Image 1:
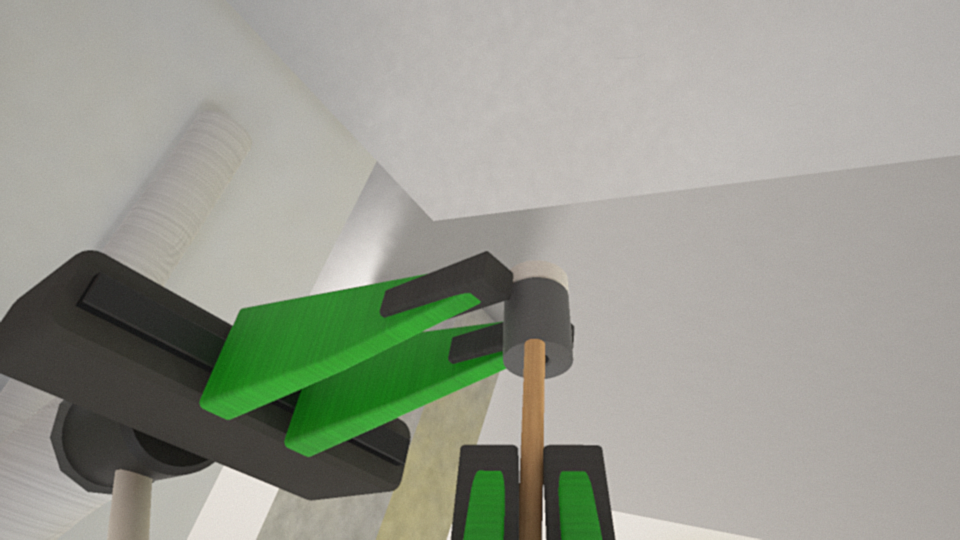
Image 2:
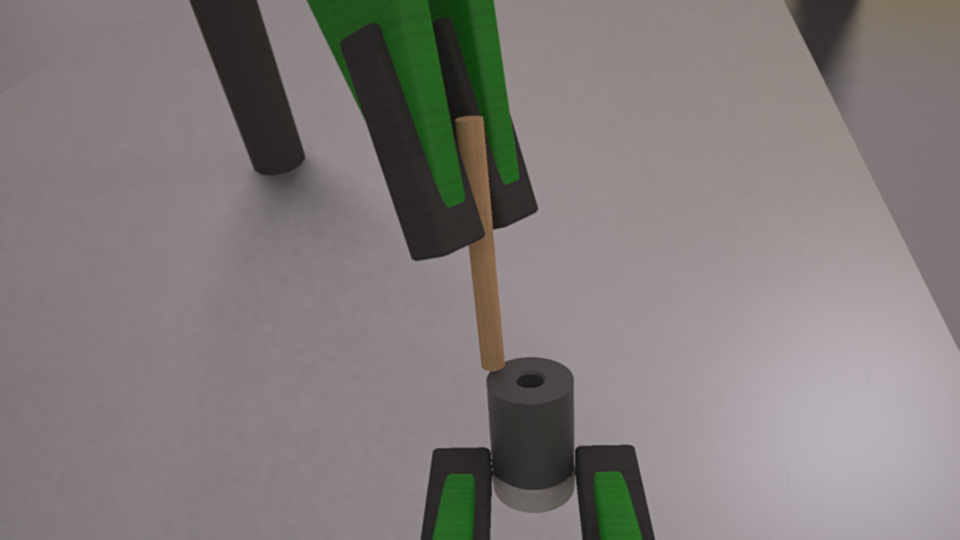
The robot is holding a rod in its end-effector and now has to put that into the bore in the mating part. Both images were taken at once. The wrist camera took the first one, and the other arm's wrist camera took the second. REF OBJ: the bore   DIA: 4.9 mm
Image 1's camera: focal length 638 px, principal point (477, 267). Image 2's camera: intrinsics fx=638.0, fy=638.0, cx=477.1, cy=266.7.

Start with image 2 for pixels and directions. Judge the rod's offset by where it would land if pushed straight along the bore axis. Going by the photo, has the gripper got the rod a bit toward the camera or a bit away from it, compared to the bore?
A bit away from the camera, 4.1 mm.
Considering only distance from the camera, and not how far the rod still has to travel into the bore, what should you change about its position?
Move it closer to the camera
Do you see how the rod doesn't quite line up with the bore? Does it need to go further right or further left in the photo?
It needs to go further right.
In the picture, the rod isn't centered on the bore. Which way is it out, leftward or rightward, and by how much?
Leftward, 6.6 mm
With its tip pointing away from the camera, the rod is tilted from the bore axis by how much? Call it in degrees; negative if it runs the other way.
+2
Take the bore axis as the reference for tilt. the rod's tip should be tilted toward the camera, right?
yes
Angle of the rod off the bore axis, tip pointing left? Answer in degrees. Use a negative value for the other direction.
-2
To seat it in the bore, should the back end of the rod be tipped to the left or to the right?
right
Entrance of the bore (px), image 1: (538, 360)
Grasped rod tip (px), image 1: (534, 344)
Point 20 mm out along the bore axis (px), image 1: (540, 443)
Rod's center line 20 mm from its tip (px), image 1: (532, 429)
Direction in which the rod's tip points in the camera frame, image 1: [0.08, -0.75, 0.66]
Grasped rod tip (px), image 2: (493, 364)
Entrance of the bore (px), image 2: (529, 379)
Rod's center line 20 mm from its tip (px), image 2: (483, 266)
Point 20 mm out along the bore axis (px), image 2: (525, 277)
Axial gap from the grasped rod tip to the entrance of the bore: 0.9 mm
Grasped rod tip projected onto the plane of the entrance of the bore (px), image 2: (493, 368)
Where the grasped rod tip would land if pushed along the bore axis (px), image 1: (534, 341)
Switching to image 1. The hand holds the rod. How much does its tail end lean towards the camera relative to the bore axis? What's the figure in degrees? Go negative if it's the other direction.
0
